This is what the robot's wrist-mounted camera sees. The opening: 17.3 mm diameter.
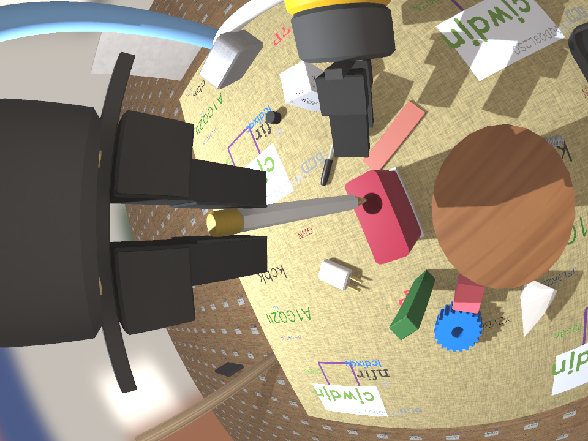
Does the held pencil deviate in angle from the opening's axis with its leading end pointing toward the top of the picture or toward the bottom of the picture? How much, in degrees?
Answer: 4° down

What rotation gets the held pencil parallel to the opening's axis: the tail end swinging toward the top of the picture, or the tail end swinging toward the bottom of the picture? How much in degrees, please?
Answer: 4° down

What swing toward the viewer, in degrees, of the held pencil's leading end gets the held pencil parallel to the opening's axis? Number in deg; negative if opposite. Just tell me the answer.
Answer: -6

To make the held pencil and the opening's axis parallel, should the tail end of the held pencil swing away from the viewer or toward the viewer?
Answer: Toward

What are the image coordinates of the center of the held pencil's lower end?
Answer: (367,199)

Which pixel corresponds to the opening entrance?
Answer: (372,203)

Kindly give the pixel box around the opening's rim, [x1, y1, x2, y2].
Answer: [362, 192, 382, 214]

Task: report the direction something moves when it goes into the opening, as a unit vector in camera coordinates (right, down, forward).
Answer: [0.61, -0.18, 0.77]

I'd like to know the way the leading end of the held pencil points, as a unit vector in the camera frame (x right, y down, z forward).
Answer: [0.70, -0.14, 0.70]

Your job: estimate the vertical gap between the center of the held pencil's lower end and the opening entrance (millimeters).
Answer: 11.4

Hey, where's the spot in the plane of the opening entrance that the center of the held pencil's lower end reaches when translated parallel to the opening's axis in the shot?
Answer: (372,198)
